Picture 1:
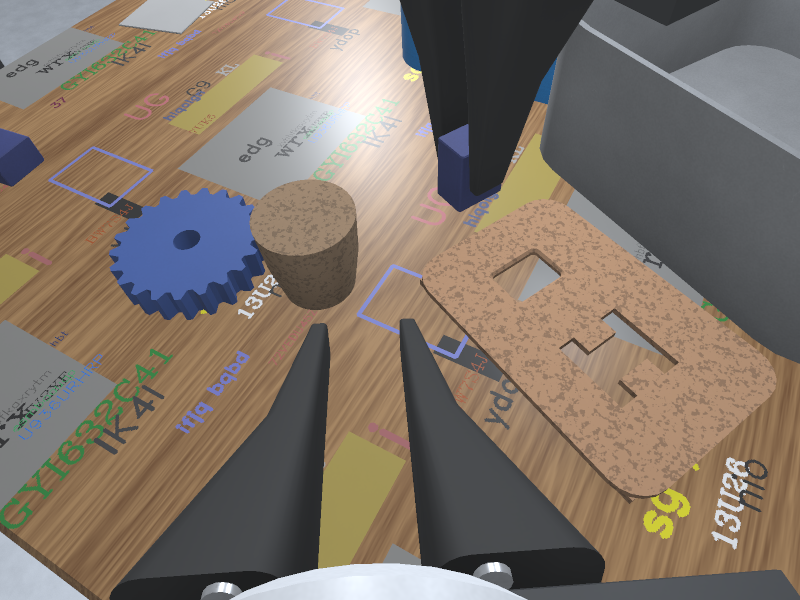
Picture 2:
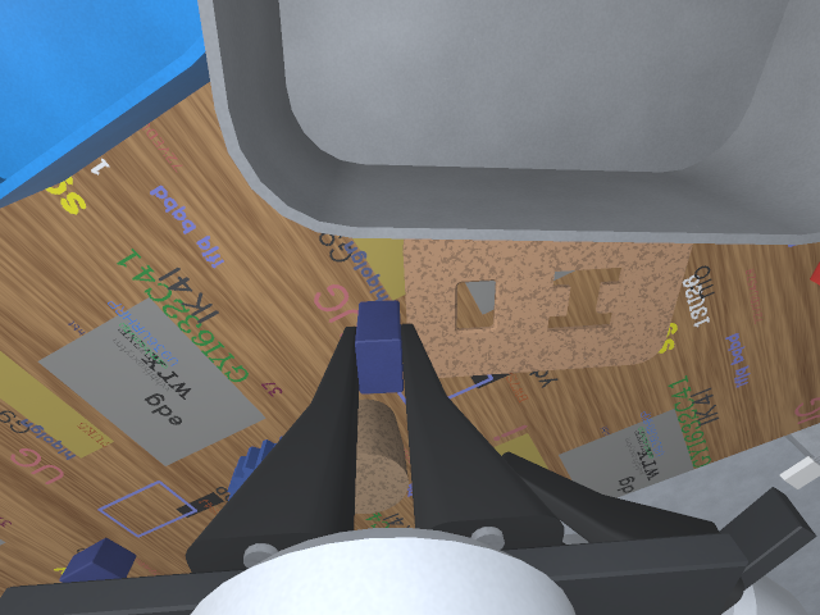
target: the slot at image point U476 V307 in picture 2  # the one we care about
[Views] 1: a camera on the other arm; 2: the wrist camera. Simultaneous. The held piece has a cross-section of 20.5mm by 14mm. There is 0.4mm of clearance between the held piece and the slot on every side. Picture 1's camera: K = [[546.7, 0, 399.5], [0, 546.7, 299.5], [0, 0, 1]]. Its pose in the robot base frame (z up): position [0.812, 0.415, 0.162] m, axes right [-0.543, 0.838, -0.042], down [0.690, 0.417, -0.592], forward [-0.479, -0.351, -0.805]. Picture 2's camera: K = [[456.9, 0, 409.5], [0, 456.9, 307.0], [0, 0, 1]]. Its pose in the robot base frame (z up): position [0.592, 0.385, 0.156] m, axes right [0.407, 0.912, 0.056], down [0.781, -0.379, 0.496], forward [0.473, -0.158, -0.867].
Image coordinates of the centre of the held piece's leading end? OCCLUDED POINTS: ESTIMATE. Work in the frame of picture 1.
x=469, y=191

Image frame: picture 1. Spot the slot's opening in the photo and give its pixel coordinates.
x=527, y=274

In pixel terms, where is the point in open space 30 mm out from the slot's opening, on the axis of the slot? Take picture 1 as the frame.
x=541, y=215

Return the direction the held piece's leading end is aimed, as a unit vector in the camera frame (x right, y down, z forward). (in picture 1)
[0.04, 0.60, 0.80]

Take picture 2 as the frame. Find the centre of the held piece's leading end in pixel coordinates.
x=380, y=325

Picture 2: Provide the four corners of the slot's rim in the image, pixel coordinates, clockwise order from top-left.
x=457, y=284, x=497, y=281, x=494, y=329, x=457, y=332

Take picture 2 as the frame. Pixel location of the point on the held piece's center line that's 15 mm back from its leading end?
x=380, y=349

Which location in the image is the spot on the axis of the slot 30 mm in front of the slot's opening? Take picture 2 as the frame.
x=493, y=353

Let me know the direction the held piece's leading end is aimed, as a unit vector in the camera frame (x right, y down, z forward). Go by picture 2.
[-0.05, -0.49, 0.87]

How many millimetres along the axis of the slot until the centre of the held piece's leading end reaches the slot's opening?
12.1 mm

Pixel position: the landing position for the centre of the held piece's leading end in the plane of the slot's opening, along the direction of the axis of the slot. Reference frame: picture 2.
x=380, y=308

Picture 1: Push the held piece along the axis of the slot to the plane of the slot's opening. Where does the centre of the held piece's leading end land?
x=467, y=214

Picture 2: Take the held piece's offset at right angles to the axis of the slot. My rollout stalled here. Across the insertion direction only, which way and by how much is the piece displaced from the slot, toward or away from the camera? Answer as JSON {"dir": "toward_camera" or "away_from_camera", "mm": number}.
{"dir": "toward_camera", "mm": 7.2}

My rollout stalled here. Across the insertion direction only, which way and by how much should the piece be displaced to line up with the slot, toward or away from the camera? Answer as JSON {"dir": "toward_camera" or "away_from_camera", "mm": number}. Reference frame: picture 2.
{"dir": "away_from_camera", "mm": 7.2}

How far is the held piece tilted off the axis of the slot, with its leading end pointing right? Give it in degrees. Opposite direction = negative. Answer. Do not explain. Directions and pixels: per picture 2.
0

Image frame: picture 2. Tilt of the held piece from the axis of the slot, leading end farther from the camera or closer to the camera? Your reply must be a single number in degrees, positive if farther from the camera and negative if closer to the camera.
0

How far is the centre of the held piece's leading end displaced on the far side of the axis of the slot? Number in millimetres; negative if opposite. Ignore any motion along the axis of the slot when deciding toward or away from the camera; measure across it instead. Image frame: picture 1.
+26.5

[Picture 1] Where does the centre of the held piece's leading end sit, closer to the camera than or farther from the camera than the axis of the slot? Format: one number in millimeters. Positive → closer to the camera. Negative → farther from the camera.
-26.5
